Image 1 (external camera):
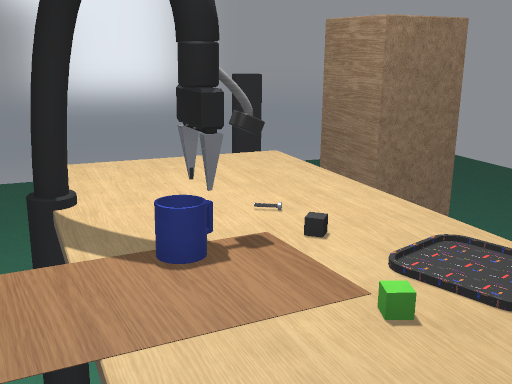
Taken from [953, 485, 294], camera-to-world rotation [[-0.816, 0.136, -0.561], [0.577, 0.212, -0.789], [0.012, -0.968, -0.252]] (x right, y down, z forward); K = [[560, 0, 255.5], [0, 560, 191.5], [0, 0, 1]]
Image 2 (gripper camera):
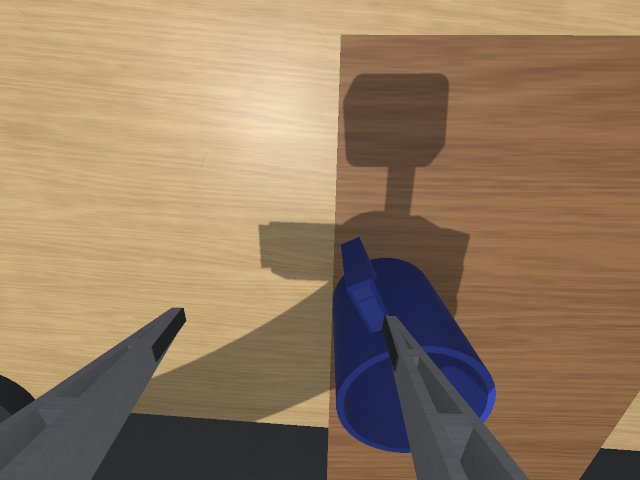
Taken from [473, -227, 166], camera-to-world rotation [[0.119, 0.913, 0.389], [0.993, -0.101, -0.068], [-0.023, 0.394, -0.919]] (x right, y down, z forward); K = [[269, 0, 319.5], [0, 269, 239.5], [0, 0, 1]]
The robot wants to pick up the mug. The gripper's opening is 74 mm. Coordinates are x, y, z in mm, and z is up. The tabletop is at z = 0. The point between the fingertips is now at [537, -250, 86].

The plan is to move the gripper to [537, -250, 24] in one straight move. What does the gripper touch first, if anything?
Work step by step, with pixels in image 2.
Path of the gripper's tip: [283, 318] to [299, 247]
Height above the table: 86 mm to 24 mm
After 18 mm, a finger hits the mug at [374, 297].
Answer: The mug
